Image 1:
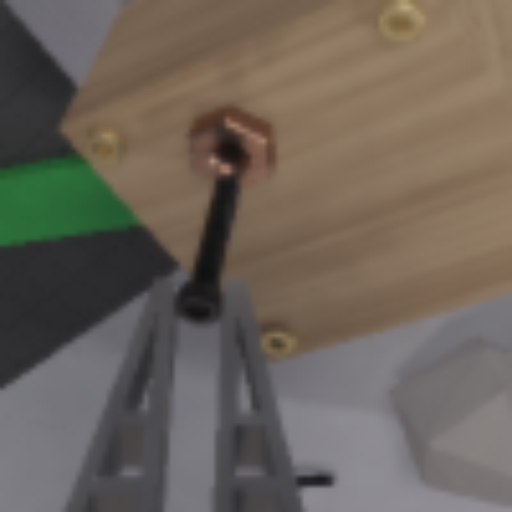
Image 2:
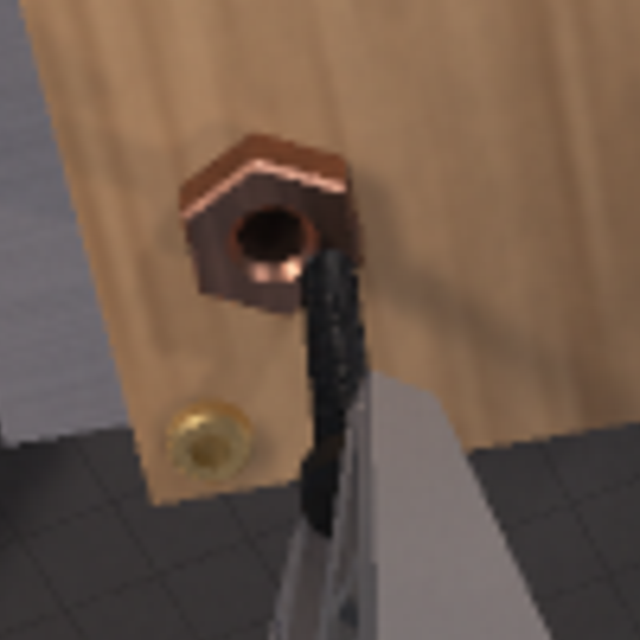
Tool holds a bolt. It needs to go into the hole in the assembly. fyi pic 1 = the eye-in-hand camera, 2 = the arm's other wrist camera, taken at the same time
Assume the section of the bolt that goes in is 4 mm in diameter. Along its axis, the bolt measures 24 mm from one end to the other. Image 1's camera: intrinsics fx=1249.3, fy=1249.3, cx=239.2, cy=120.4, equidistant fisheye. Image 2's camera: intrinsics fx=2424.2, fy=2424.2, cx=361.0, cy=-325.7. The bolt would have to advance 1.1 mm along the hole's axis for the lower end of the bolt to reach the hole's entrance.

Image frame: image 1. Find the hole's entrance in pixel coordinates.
(229, 157)
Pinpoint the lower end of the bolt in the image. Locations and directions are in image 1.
(228, 184)
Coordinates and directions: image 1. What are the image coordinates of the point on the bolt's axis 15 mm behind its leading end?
(210, 259)
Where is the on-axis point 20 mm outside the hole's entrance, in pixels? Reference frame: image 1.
(194, 257)
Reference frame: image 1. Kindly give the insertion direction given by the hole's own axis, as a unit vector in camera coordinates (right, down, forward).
[0.22, -0.63, 0.75]
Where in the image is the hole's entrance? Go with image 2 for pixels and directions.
(272, 243)
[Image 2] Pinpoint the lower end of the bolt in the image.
(327, 272)
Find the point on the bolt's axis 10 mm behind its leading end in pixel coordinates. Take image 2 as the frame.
(337, 358)
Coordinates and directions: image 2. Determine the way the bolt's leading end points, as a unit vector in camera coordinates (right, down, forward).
[-0.07, -0.33, 0.94]
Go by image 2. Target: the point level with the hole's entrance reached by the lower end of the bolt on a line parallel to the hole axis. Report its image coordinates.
(327, 262)
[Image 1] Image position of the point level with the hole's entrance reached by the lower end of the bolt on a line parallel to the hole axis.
(230, 179)
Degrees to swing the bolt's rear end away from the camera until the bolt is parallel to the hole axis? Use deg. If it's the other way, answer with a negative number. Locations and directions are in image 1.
1
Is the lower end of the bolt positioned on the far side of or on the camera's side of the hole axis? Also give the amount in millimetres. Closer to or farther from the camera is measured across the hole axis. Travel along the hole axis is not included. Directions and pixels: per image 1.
4 mm to the far side
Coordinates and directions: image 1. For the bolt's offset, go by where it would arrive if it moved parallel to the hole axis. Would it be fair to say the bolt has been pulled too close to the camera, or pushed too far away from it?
pushed
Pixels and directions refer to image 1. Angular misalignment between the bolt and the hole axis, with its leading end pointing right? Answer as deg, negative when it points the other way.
-4
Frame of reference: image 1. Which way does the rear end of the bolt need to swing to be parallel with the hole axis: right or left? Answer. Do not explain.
Left
